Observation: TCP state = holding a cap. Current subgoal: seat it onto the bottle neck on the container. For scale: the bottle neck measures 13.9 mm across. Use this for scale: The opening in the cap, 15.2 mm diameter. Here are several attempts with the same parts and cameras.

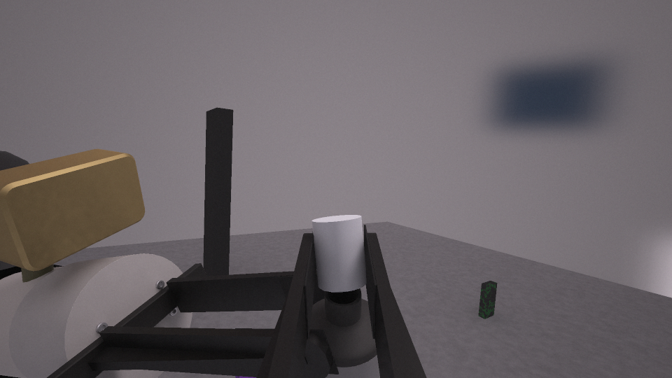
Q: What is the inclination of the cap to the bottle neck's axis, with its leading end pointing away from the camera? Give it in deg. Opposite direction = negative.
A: -19
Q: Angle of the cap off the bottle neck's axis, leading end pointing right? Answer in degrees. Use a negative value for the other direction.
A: 5
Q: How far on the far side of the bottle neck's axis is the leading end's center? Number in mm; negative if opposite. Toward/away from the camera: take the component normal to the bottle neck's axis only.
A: 0.0
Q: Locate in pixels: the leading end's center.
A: (342, 283)
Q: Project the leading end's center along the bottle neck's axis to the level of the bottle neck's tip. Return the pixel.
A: (342, 293)

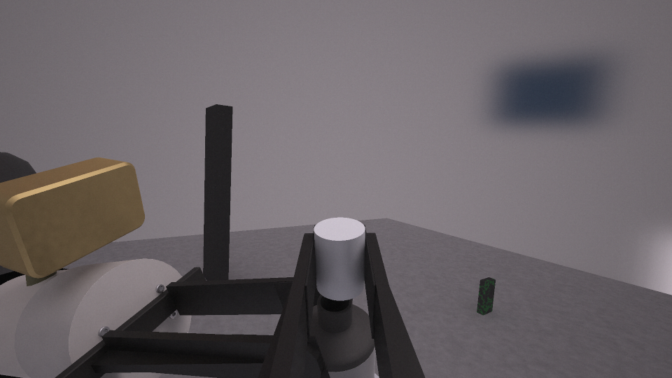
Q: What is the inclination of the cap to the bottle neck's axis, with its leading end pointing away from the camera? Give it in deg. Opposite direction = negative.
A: -2
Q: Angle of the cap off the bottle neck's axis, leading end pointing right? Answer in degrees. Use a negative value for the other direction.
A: 0
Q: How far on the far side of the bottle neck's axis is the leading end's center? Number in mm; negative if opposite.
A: -0.1
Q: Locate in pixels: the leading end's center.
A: (340, 285)
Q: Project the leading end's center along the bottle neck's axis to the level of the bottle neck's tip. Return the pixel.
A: (340, 301)

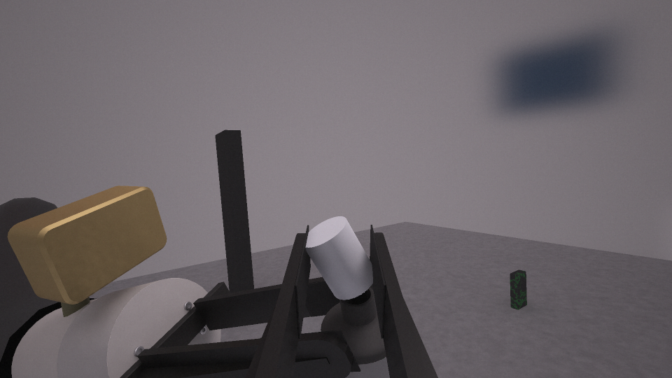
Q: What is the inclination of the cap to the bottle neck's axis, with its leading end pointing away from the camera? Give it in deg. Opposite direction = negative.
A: -1
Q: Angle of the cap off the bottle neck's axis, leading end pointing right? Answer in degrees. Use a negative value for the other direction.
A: 20
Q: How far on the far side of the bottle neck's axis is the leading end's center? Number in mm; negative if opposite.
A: -2.2
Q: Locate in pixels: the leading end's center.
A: (354, 282)
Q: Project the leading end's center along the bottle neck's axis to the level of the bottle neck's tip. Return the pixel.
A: (357, 298)

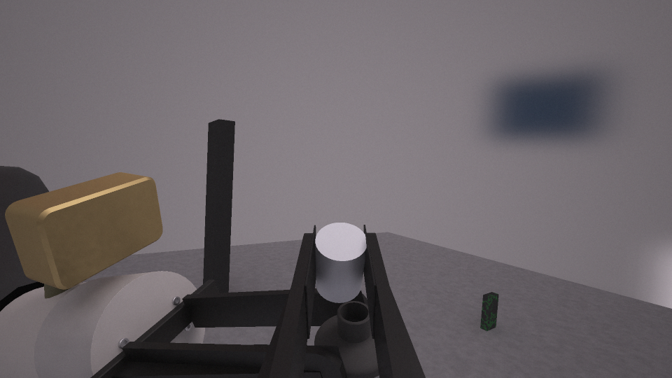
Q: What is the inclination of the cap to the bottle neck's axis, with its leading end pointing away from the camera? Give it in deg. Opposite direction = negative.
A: 19
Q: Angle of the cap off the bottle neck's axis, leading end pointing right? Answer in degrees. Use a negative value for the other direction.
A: -3
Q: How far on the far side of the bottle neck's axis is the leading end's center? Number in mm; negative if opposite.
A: 2.0
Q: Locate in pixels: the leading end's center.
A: (338, 282)
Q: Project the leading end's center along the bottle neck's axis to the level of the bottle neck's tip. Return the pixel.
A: (338, 308)
